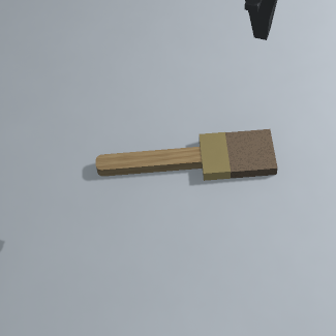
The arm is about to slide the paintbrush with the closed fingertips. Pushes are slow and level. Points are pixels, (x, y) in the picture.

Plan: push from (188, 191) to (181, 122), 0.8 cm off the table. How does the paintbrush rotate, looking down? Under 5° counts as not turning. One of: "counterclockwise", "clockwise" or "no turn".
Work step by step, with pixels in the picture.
In the picture, it goes mostly up.
The center of mass is at (202, 157).
The push's line passes left of the center of mass.
Pushing up, left of the center of mass, turns it clockwise.
Answer: clockwise
